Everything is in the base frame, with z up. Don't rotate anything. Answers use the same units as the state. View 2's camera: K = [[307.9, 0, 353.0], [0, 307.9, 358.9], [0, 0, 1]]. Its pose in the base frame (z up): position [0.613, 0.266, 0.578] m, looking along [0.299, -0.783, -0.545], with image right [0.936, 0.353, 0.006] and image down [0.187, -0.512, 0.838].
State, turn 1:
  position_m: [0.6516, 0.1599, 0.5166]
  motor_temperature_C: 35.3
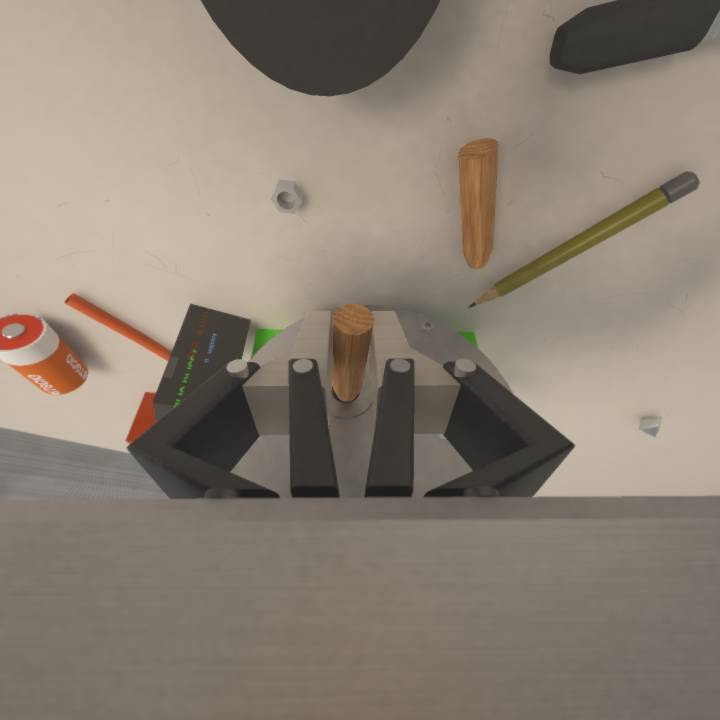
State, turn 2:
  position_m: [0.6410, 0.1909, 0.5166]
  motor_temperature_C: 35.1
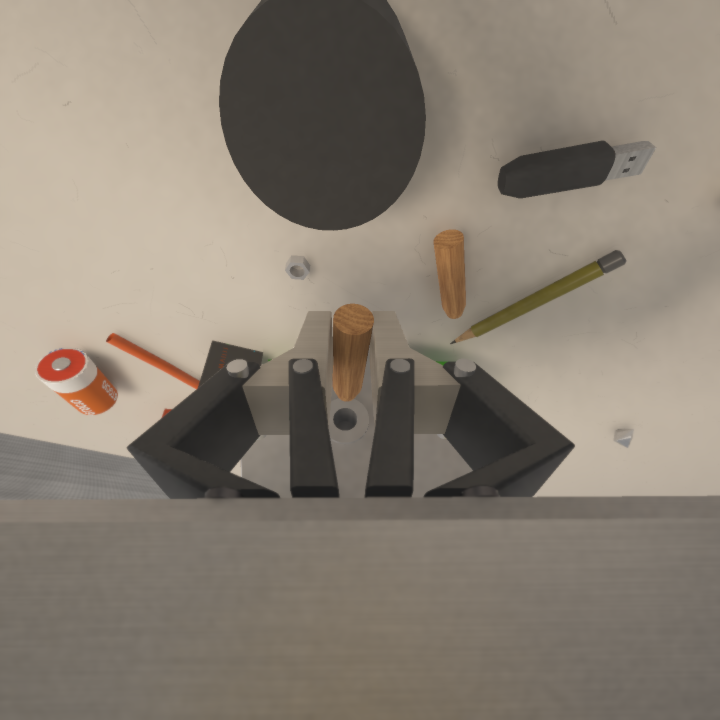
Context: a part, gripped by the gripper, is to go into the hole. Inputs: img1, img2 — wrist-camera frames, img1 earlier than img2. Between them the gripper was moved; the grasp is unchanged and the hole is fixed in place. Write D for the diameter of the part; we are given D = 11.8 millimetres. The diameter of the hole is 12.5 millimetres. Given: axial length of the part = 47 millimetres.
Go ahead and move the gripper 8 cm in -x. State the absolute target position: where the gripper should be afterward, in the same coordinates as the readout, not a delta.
[0.5610, 0.1909, 0.5166]

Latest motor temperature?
35.1 C

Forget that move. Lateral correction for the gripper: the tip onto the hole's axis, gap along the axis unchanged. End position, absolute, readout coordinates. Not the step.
[0.6407, 0.1908, 0.5138]
